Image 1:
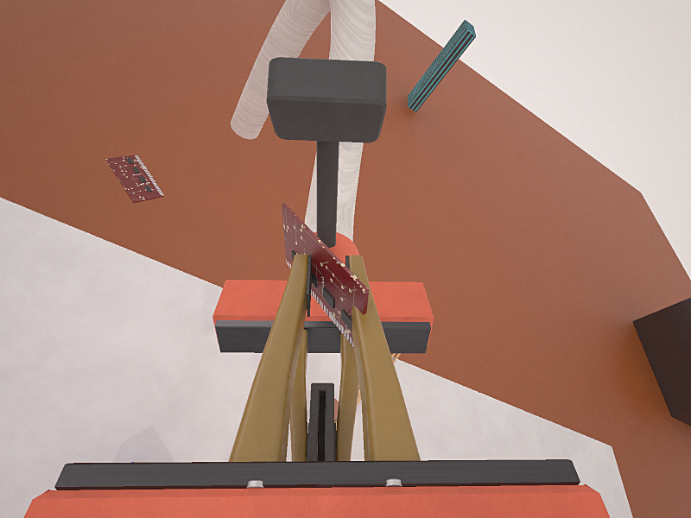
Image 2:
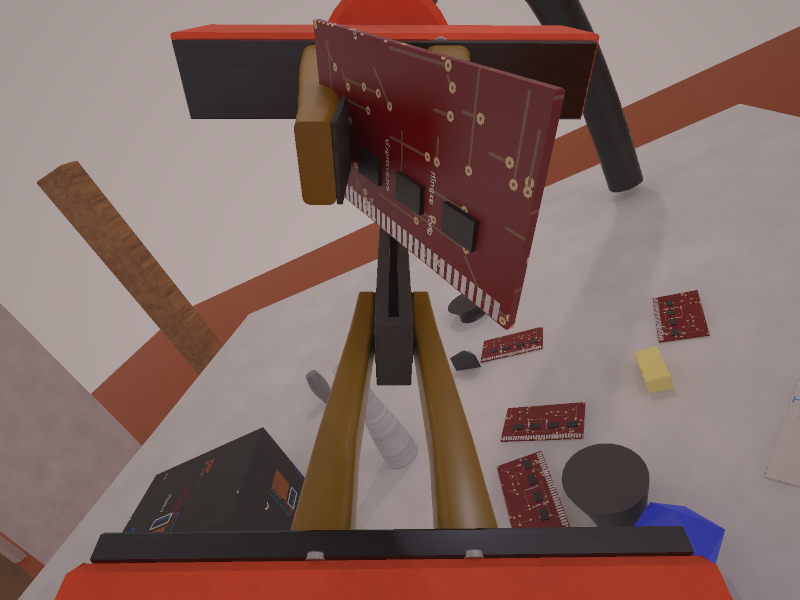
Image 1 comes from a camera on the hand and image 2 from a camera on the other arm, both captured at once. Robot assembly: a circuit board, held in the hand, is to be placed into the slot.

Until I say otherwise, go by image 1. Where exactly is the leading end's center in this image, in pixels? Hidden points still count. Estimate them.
[320, 303]
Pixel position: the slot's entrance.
[320, 464]
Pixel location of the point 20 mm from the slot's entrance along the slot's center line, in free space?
[320, 445]
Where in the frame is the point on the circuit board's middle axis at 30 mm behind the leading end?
[319, 251]
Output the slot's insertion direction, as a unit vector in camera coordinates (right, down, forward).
[-0.04, 0.72, 0.70]
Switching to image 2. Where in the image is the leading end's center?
[401, 240]
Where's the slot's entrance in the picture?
[393, 260]
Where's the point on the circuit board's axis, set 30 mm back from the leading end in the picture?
[402, 79]
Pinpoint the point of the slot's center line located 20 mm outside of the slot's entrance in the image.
[393, 205]
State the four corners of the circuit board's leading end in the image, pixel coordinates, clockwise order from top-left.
[331, 187], [336, 185], [508, 323], [501, 327]
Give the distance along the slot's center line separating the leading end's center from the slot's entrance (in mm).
35.8 mm
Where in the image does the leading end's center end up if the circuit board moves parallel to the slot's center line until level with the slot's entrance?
[400, 370]
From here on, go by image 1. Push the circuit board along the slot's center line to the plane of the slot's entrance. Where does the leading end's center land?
[320, 348]
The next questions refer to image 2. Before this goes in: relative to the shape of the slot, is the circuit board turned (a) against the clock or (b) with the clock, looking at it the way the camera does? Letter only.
a
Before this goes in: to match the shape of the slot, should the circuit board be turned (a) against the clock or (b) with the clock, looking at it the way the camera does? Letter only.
b
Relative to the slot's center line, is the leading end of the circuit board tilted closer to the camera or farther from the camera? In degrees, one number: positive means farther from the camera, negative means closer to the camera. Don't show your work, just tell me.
+4
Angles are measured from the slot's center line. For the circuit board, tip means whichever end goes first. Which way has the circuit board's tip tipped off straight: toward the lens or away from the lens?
Away from the lens, by 4°.
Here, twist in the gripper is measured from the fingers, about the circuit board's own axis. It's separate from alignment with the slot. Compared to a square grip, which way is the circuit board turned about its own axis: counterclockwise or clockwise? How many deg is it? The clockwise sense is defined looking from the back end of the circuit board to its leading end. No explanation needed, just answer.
Counterclockwise, 32°
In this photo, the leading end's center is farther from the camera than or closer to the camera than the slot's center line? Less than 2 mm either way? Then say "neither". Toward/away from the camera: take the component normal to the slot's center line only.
Closer
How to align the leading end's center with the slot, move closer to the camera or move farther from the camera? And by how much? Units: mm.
Farther, 54.8 mm
